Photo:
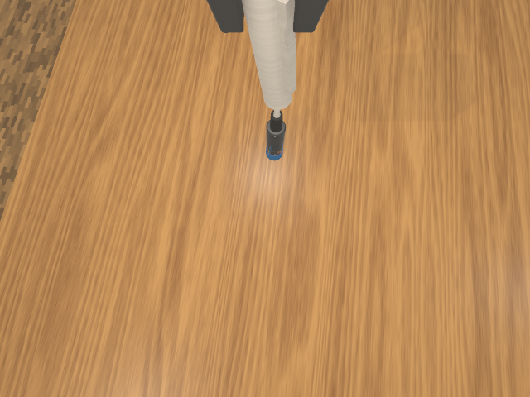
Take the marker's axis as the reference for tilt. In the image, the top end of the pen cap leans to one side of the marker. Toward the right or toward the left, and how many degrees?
Toward the left, 7°

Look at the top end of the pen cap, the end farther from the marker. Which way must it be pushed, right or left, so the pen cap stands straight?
Right

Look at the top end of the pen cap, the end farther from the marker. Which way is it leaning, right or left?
Left

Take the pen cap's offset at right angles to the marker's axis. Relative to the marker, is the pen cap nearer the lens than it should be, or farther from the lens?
Nearer
